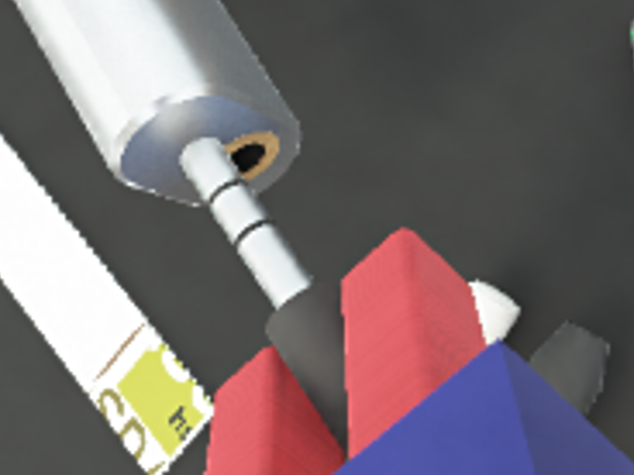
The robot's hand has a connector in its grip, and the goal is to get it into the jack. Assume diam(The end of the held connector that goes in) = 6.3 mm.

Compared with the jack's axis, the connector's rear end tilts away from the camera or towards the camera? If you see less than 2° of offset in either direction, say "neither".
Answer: neither
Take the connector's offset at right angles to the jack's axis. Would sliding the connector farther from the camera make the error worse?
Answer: No
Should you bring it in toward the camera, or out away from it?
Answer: Out away from it
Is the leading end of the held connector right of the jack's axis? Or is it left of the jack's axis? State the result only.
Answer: left
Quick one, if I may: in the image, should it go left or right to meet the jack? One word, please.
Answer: right
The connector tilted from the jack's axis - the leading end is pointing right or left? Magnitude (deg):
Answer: left, 2°
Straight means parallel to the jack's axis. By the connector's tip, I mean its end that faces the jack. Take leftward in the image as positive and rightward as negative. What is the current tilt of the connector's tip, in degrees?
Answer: 2°
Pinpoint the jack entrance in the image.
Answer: (244, 159)
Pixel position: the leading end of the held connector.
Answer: (197, 148)
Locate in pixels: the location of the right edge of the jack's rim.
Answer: (264, 147)
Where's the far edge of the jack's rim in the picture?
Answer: (250, 169)
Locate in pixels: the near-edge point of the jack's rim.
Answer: (238, 148)
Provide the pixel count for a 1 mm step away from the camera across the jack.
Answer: 3.5
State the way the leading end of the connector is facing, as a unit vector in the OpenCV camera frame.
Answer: [-0.54, -0.78, 0.32]
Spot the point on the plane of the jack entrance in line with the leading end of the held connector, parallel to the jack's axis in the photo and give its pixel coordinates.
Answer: (192, 141)
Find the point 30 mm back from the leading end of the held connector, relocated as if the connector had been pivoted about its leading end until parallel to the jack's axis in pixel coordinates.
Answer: (297, 315)
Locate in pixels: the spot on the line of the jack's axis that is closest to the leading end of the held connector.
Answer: (248, 166)
